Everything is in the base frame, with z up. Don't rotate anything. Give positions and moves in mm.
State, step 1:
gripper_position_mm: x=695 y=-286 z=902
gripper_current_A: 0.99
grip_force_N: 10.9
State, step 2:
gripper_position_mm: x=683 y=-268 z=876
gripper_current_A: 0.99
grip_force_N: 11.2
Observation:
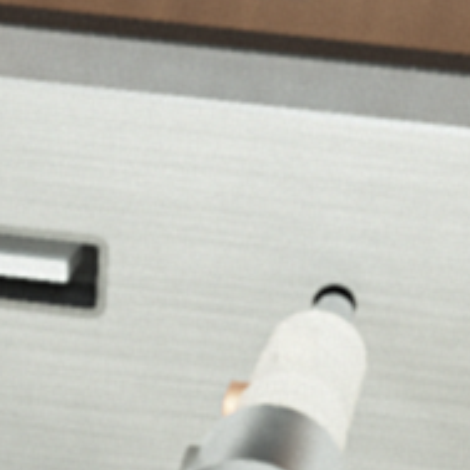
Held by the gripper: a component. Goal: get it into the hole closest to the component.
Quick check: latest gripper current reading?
0.99 A

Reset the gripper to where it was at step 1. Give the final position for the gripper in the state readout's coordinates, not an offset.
x=695 y=-286 z=902
